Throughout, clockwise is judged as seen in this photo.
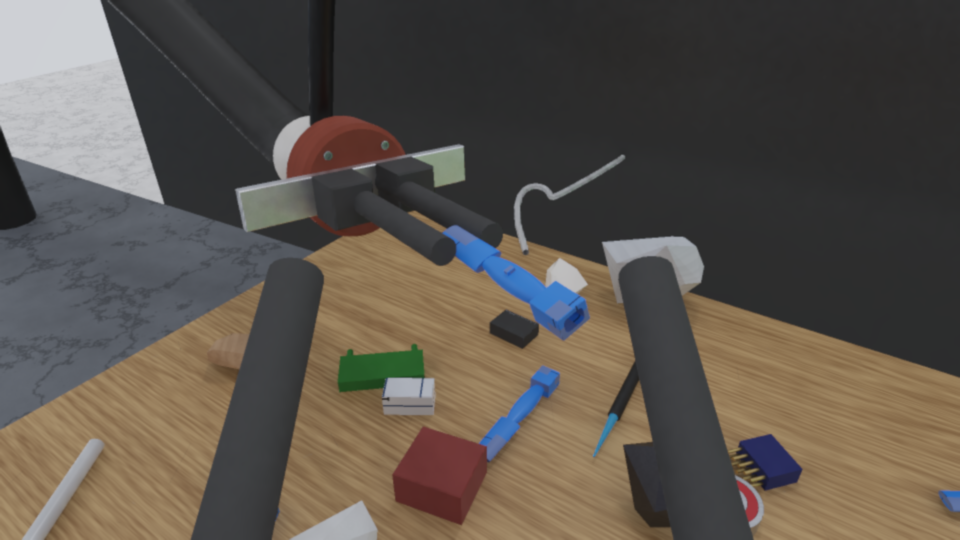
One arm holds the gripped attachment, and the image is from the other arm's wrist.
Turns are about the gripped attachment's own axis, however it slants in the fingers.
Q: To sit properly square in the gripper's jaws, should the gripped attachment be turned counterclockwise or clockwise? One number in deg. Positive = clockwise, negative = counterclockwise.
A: 22
